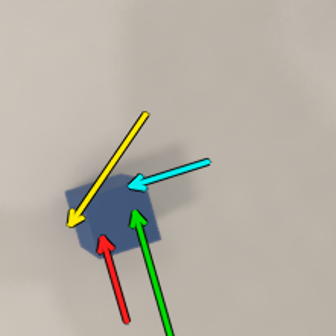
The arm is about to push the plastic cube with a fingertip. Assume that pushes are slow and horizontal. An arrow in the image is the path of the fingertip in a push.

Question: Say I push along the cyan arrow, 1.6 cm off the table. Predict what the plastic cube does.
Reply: It slides, and turns counterclockwise by about 30° (seen from above).

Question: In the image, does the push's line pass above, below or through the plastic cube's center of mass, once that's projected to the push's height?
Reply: Above it

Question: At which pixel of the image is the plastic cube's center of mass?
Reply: [110, 214]

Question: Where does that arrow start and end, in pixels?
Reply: From [208, 161] to [131, 186]
